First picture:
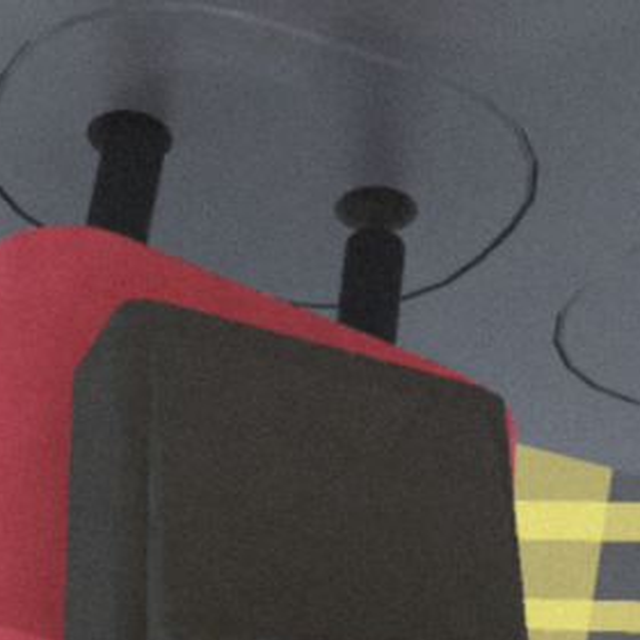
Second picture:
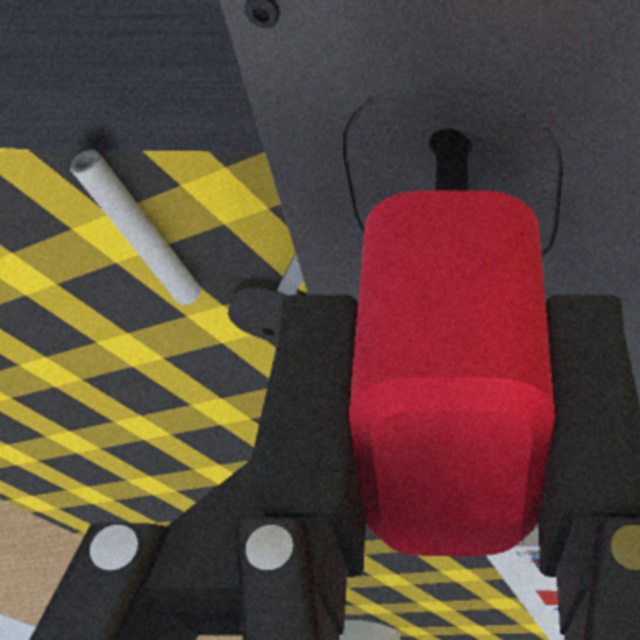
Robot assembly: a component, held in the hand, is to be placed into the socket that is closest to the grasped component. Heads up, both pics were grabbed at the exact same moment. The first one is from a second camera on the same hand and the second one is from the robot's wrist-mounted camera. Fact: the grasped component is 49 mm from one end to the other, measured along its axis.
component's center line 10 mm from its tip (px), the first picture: (241, 300)
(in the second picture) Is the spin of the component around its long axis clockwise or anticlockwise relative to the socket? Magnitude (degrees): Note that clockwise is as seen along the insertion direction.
clockwise, 2.0°
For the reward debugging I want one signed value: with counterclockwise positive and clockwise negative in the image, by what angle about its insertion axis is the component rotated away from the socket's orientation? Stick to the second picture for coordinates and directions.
-2.0°
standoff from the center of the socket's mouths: 1.5 mm
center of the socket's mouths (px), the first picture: (255, 174)
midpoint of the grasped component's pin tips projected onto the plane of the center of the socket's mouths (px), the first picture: (259, 175)
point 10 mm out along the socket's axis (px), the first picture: (244, 296)
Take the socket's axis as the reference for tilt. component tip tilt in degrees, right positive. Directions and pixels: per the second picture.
-7.2
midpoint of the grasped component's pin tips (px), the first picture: (258, 193)
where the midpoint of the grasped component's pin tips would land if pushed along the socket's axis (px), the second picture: (453, 194)
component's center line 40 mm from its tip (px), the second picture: (451, 429)
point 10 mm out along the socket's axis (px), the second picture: (443, 246)
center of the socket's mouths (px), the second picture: (453, 193)
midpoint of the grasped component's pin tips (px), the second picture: (451, 202)
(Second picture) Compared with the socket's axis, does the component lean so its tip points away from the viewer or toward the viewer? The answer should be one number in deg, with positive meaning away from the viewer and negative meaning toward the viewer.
7.5
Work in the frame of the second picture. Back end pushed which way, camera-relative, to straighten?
Away from the camera.
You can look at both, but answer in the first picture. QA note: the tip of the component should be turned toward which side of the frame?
Left
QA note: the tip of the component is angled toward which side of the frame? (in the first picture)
Right
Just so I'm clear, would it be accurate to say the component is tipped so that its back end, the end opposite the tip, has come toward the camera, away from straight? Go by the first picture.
Yes
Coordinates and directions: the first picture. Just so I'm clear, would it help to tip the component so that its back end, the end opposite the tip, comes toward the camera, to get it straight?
No
